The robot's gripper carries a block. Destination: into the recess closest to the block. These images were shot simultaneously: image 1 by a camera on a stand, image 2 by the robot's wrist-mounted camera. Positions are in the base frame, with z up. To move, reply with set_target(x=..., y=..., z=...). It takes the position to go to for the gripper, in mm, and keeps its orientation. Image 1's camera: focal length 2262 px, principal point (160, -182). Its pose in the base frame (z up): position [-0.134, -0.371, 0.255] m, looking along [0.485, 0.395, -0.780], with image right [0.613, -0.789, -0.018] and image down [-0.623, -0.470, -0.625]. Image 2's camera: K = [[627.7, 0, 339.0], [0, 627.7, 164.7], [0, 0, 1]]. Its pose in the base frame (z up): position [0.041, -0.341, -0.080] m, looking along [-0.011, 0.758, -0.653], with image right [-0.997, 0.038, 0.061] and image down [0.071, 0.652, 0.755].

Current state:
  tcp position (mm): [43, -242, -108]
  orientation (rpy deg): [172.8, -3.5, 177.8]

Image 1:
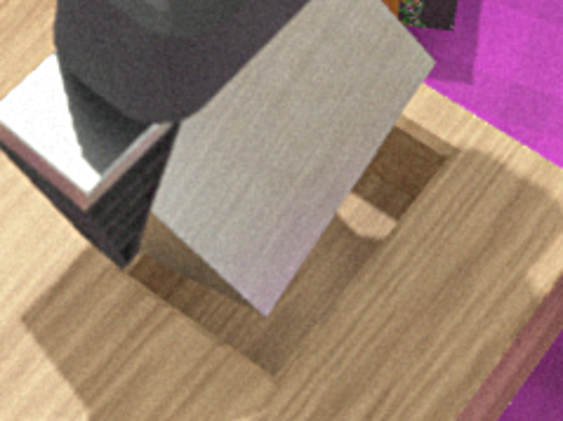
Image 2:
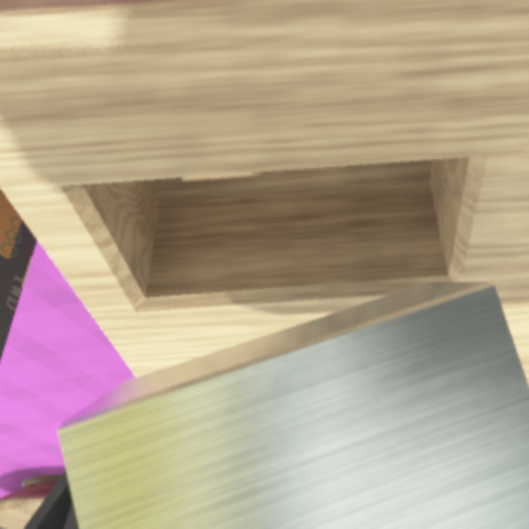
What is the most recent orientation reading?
[172.8, -3.5, 177.8]

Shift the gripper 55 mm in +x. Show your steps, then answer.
Now at [43, -242, -108]
Move by [55, 0, 0]
x: 43 + 55 = 98
y: -242 + 0 = -242
z: -108 + 0 = -108
So: set_target(x=98, y=-242, z=-108)
